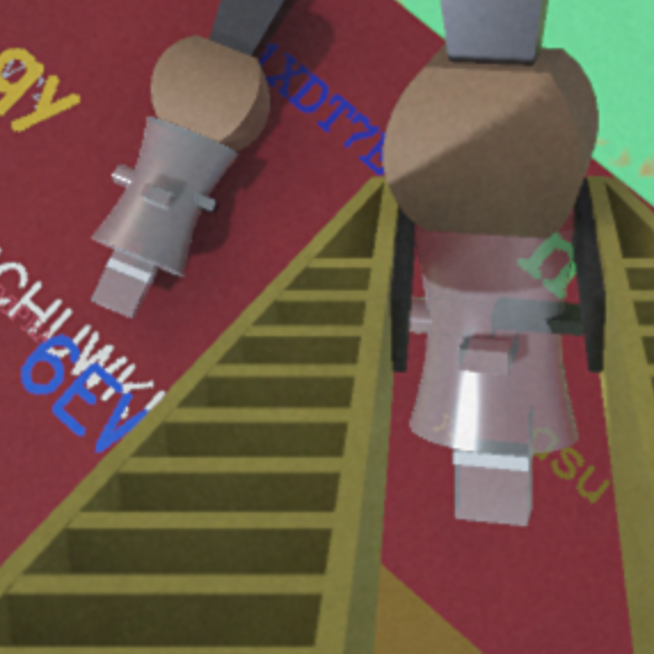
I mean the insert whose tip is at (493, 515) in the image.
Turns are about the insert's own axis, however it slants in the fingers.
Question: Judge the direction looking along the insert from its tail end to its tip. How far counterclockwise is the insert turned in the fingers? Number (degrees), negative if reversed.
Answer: -11

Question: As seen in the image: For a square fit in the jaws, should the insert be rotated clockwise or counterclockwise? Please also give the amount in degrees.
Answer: counterclockwise, 11°

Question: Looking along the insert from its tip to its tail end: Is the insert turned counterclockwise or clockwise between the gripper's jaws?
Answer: counterclockwise

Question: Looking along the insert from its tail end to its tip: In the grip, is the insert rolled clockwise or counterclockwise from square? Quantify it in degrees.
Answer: clockwise, 11°
